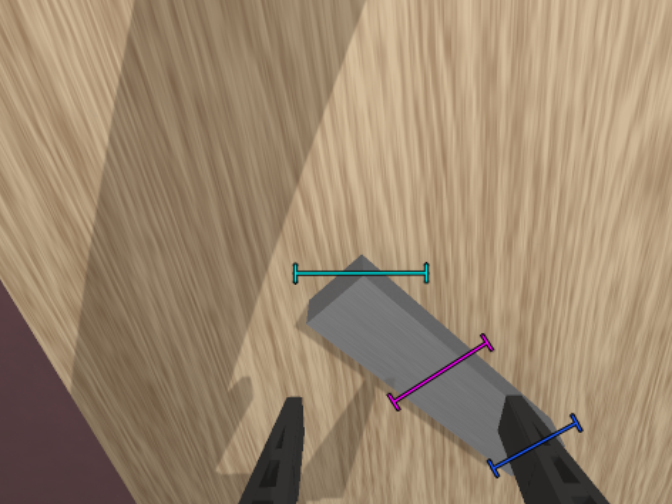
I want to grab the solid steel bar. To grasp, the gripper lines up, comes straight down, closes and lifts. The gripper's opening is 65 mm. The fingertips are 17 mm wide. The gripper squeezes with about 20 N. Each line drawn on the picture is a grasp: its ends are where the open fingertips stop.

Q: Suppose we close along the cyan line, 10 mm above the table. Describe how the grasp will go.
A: It slips out as the fingers close.
